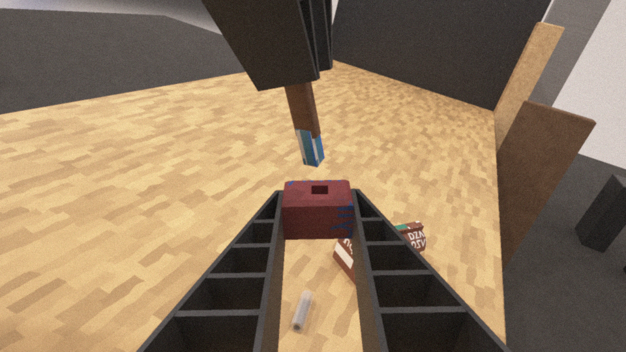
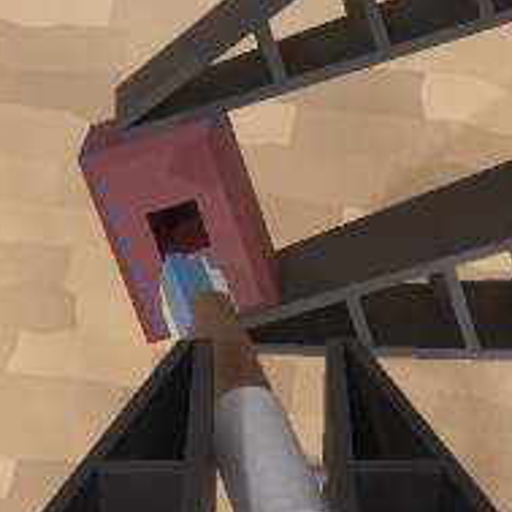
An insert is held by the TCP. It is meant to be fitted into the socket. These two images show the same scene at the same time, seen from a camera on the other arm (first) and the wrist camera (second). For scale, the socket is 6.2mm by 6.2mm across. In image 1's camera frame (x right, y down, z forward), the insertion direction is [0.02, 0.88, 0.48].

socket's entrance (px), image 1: (319, 189)
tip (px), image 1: (314, 161)
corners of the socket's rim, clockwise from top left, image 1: (311, 185), (328, 185), (328, 194), (311, 194)
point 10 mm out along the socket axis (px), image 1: (319, 165)
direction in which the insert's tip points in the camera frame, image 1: [0.17, 0.76, 0.63]
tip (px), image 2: (185, 277)
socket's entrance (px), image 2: (178, 230)
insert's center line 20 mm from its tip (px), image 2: (221, 365)
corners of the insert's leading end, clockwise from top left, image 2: (166, 252), (214, 257), (204, 301), (157, 297)
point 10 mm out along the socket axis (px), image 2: (173, 260)
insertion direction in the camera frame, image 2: [-0.01, -0.36, 0.93]
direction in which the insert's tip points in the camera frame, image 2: [-0.23, -0.43, 0.87]
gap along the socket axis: 11.8 mm
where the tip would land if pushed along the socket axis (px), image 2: (191, 241)
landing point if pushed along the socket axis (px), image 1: (315, 191)

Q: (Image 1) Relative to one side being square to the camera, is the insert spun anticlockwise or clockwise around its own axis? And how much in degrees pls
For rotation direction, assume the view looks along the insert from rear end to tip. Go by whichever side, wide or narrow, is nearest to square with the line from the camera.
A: Hard to tell from this view: somewhere between 57° clockwise and 27° clockwise. A closer look or another angle would help.

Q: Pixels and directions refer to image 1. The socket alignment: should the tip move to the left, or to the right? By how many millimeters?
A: right, 1.7 mm

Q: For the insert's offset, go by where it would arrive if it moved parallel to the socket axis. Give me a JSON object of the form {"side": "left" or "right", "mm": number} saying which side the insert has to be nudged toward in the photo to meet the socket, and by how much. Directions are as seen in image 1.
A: {"side": "right", "mm": 1.7}

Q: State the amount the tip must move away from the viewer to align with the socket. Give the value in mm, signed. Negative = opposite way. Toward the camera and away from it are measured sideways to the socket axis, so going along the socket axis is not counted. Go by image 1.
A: +0.9

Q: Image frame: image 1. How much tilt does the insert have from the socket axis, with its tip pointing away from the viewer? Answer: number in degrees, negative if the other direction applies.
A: +11

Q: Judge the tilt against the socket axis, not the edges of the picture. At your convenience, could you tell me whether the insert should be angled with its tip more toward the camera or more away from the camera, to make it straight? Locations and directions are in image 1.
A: Toward

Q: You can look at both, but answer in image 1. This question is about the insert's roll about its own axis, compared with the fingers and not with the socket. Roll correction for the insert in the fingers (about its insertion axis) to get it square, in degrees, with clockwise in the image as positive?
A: -13°

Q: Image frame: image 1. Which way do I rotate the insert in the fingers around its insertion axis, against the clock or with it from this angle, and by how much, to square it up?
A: Against the clock, 13°

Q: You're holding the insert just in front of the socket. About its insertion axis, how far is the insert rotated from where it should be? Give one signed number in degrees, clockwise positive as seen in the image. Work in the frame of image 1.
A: +30°

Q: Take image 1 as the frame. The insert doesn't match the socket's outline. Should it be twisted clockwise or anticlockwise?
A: anticlockwise

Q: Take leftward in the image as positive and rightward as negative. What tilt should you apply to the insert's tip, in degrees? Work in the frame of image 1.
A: 9°

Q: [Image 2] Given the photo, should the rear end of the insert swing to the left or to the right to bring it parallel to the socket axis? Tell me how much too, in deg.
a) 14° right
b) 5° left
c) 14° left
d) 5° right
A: c
